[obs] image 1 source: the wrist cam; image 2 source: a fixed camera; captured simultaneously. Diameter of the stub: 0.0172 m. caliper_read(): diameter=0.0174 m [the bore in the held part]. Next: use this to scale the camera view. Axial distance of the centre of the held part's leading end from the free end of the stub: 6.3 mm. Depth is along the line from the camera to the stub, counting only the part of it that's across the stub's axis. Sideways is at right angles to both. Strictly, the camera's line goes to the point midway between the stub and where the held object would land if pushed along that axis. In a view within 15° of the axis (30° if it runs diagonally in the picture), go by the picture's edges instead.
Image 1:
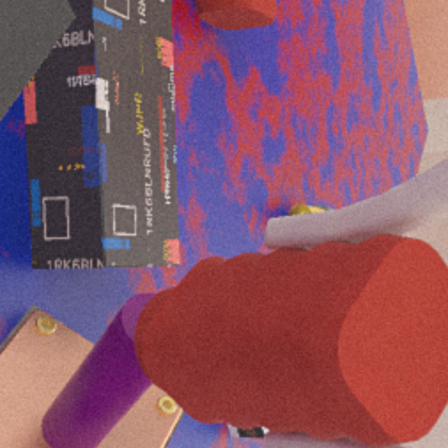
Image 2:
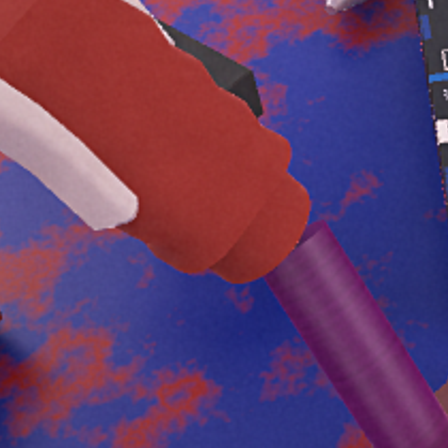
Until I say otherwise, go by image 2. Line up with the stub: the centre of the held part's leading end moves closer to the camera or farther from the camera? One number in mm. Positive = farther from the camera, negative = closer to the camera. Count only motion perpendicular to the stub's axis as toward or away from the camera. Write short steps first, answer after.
Image 2: leading end at (263, 231), stub at (290, 242)
Image 1: leading end at (181, 340), stub at (156, 323)
Let g be the gap along the axis, d the offset away from image 2's camera, and s the offset to the right in image 2
s ≈ -3.4 mm
In image 2 it looks 4.9 mm out along the axis: 0.98 g + 0.18 d = 4.9
In image 1 it looks 6.6 mm across the axis (right is positive): -0.98 d + 0.18 s = 6.6
Solving: g = 6.4 mm, d = -7.4 mm
=> 7.4
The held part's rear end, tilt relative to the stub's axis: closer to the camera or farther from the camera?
Closer
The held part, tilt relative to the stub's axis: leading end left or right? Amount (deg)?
Right, 15 degrees
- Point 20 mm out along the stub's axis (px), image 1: (194, 276)
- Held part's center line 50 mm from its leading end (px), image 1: (329, 340)
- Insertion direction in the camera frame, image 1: [-0.53, 0.50, 0.69]
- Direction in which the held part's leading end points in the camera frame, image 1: [-0.64, 0.00, 0.77]
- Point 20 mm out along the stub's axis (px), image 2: (240, 163)
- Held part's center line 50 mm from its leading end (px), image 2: (81, 84)
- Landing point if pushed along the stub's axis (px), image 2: (279, 257)
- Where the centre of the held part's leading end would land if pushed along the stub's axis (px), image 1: (169, 353)
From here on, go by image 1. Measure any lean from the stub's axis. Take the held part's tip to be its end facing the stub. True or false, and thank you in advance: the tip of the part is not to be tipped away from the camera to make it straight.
True
